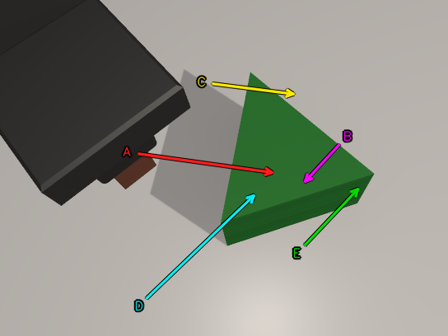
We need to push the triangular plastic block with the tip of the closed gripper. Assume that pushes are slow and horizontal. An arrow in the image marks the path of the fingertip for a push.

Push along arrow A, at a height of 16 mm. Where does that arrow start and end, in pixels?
From [138, 153] to [272, 172]

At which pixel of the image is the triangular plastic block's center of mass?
[279, 169]

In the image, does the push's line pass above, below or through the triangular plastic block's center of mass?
Through it

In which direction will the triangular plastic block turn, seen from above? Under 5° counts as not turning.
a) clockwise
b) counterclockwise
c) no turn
c
